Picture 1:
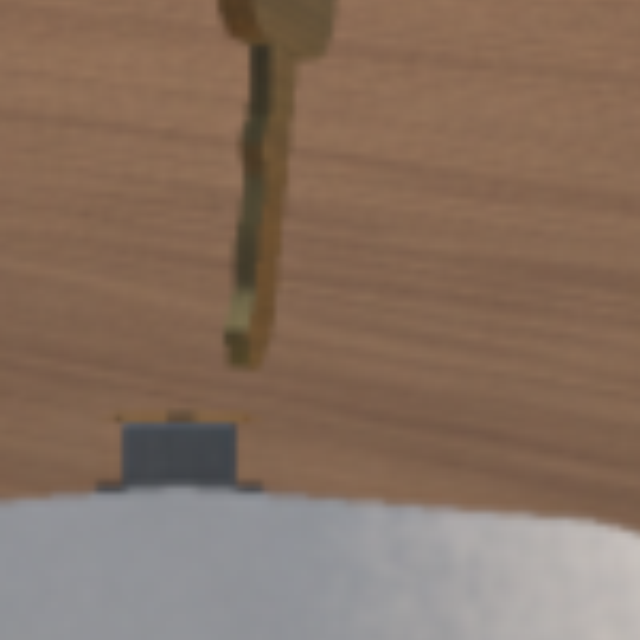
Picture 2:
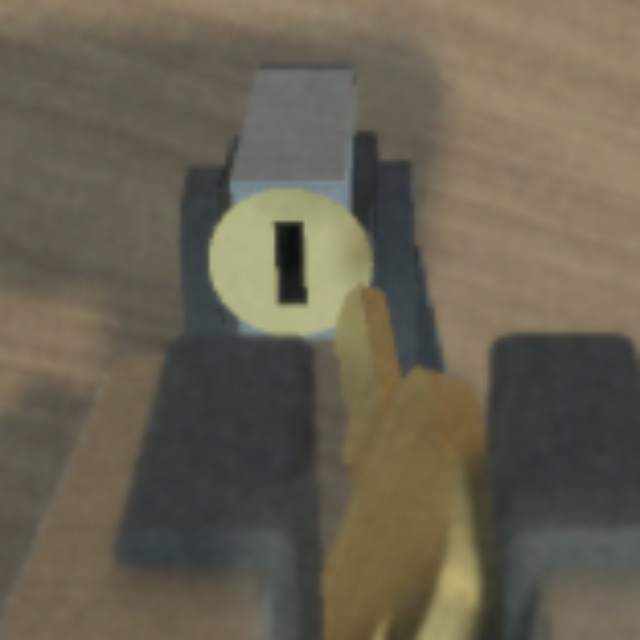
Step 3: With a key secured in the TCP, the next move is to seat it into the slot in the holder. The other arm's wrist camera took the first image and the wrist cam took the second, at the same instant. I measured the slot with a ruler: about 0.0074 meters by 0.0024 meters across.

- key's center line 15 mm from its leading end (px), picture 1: [261, 180]
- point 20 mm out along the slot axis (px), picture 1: [180, 168]
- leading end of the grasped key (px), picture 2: [353, 309]
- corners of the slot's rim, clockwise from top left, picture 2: [273, 221], [304, 220], [307, 305], [277, 305]

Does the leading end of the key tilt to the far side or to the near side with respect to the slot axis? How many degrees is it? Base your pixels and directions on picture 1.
2° to the near side

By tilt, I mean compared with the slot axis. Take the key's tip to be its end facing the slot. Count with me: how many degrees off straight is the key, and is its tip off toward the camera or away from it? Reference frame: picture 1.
2 degrees, toward the camera.
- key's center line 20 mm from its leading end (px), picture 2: [374, 441]
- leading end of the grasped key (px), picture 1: [243, 368]
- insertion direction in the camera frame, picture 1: [0.00, 1.00, 0.00]
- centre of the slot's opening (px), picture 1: [180, 417]
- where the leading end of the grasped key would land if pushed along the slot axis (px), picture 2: [354, 286]
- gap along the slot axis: 4.0 mm

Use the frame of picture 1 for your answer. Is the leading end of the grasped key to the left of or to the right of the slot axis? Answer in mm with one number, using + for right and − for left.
5.0

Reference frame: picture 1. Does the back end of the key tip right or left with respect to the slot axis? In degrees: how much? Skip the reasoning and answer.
5° right

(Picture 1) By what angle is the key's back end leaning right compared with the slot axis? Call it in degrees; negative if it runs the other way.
5

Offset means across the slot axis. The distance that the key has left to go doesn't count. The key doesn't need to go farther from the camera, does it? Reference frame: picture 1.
Yes, it does.

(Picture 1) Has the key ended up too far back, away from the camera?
No

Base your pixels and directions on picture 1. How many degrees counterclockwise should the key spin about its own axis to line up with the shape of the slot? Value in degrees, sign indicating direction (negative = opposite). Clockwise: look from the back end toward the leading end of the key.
20
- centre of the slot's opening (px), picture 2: [290, 263]
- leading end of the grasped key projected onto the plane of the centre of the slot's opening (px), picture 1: [243, 419]

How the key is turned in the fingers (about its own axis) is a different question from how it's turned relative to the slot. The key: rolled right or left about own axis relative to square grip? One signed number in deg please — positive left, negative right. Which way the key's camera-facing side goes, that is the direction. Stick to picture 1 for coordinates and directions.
20
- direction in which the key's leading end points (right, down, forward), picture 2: [-0.10, -0.48, 0.87]

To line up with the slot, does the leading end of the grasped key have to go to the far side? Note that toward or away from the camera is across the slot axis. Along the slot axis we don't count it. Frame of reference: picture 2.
no

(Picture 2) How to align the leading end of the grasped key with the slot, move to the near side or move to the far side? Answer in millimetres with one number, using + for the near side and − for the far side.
1.4
